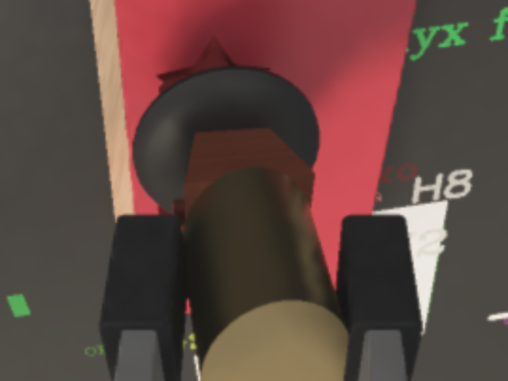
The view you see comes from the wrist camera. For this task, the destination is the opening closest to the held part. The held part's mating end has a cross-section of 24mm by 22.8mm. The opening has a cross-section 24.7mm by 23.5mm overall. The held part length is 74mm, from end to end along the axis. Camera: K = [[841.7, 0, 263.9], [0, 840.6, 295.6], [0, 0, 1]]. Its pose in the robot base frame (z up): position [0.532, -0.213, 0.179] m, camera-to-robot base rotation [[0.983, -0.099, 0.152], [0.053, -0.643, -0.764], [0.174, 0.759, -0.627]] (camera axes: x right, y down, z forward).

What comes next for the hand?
It's lined up and straight, so guide it straight in.
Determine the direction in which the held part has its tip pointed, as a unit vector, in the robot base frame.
[0.00, 0.00, -1.00]
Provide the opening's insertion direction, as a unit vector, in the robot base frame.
[0.00, 0.00, -1.00]
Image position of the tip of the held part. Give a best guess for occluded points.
(213, 89)
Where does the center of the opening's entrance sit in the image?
(213, 87)
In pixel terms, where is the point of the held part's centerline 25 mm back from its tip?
(230, 167)
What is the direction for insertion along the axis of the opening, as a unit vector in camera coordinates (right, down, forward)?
[-0.17, -0.76, 0.63]
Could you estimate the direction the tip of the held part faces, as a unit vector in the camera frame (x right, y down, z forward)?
[-0.17, -0.76, 0.63]
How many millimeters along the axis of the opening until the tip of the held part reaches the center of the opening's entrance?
0.9 mm
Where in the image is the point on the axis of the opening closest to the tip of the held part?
(213, 90)
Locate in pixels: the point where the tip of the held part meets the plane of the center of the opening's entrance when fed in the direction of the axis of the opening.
(213, 87)
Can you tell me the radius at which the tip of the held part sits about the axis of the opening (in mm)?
0.0
